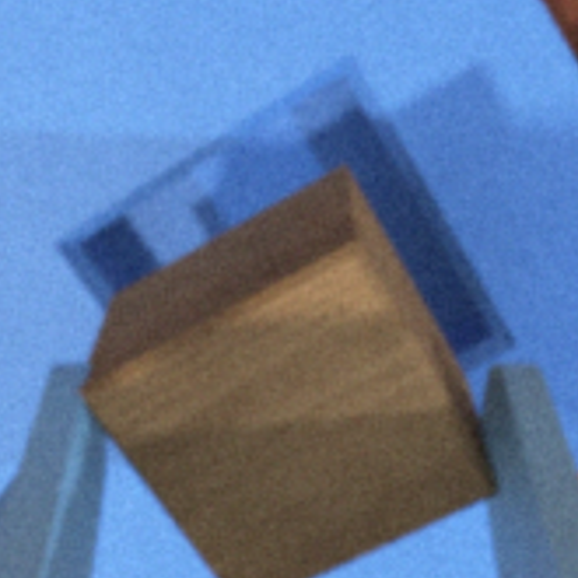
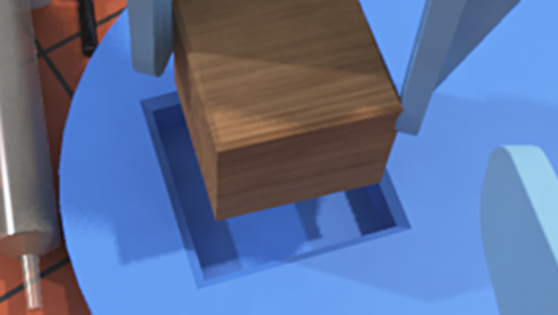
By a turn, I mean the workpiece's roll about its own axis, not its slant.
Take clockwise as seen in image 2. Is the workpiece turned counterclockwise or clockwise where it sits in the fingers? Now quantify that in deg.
counterclockwise, 30 deg
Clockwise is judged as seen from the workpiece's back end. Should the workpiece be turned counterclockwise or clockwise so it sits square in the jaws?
clockwise
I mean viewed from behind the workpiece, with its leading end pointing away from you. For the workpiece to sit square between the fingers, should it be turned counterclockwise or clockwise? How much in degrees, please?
clockwise, 30 deg
